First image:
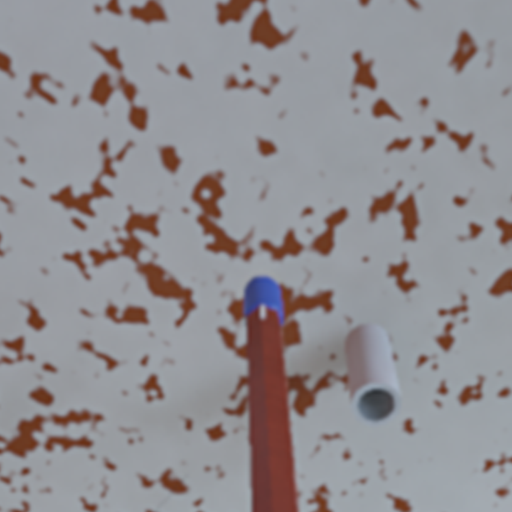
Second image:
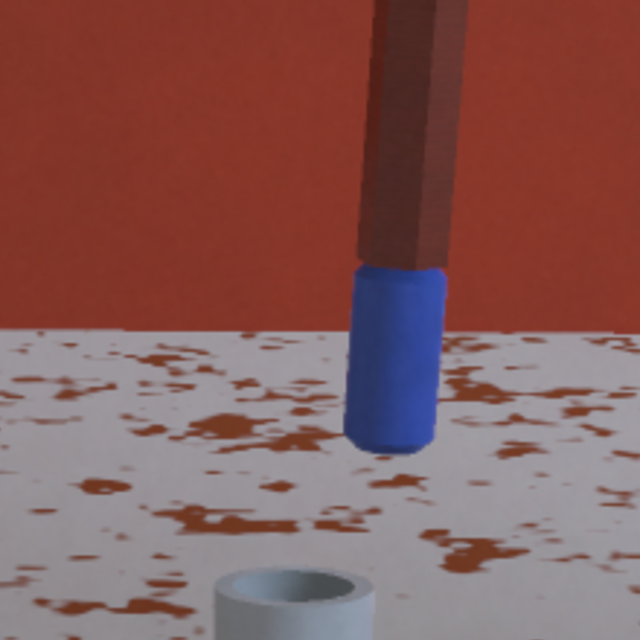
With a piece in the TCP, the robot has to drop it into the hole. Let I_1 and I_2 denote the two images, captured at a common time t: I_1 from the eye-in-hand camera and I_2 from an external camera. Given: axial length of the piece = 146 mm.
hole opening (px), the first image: (376, 405)
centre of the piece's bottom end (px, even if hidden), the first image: (261, 290)
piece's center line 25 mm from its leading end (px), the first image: (265, 348)
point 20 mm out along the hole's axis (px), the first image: (384, 457)
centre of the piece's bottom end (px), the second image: (387, 447)
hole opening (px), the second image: (293, 585)
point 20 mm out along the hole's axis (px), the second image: (299, 296)
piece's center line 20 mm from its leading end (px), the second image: (406, 191)
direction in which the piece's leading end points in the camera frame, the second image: [-0.05, 0.94, 0.34]
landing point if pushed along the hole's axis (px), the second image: (386, 471)
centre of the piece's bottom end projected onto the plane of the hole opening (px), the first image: (262, 286)
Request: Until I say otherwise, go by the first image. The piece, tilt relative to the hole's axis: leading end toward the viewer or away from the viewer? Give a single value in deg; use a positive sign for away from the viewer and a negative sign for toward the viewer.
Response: 1
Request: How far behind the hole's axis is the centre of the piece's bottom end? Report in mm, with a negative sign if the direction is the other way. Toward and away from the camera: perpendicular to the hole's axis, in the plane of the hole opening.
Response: -29
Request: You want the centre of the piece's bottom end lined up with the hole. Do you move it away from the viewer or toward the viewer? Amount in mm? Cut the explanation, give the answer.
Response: 29 mm away
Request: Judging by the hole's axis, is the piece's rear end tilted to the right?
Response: yes
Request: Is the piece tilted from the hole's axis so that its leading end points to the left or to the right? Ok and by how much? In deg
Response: 2 deg left
